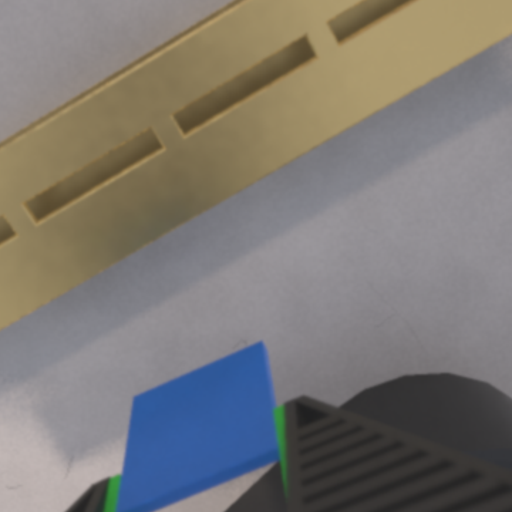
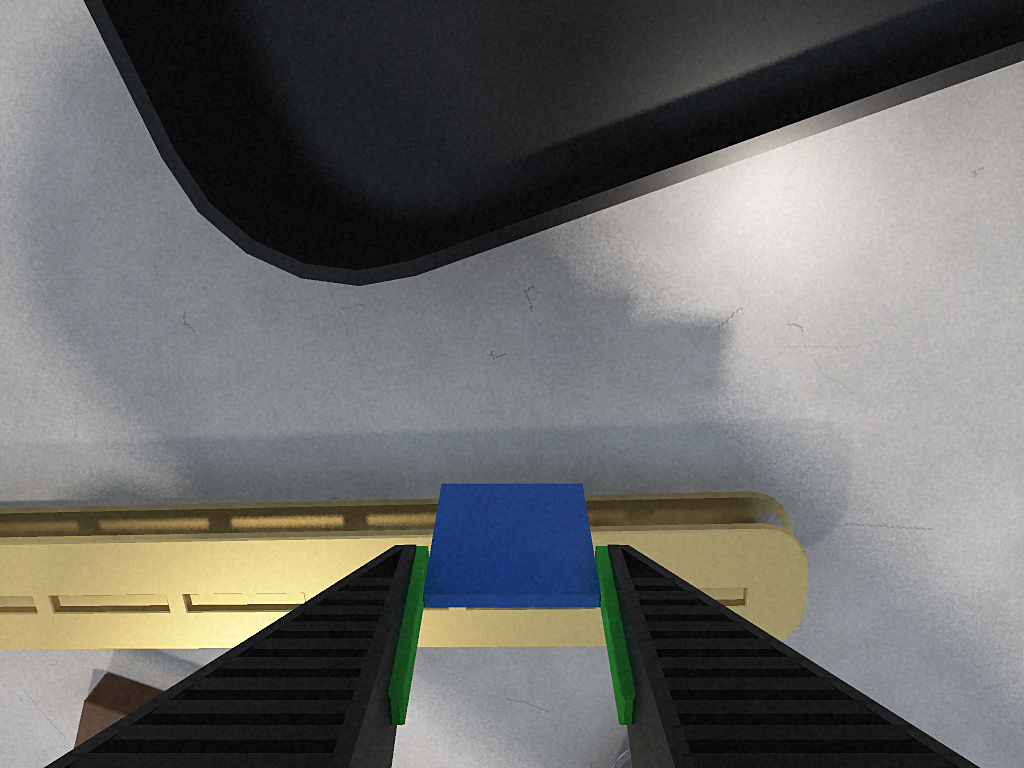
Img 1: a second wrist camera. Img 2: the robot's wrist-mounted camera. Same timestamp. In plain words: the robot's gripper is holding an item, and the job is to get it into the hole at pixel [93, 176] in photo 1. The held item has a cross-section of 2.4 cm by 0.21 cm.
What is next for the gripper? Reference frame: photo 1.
Tilt the item's back end 4° to the right and 2° nearer to the camera, pivoting on its leading end. Roll it 4° anticlockwise, as seen from its back end. Shift the item 18 mm to the left and 30 mm nearer to the camera. Then slide it straight in.
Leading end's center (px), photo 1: (199, 373)
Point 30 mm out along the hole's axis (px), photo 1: (81, 224)
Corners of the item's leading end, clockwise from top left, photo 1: (133, 395), (262, 339), (267, 349), (139, 405)
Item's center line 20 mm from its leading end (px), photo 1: (199, 437)
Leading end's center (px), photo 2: (512, 488)
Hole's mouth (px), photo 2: (529, 599)
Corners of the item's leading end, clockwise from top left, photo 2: (441, 482), (582, 482), (582, 493), (441, 493)
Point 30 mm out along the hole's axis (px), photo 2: (519, 706)
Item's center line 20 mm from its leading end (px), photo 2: (512, 552)
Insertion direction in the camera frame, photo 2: [0.08, -0.36, 0.93]
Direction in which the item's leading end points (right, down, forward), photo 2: [0.00, -0.36, 0.93]
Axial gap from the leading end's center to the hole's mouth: 17 mm
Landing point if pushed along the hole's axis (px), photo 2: (518, 446)
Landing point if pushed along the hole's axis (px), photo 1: (193, 334)

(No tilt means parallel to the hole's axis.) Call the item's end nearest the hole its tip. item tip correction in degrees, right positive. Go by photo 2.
4

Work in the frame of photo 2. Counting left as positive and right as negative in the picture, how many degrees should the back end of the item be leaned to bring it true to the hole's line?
4°
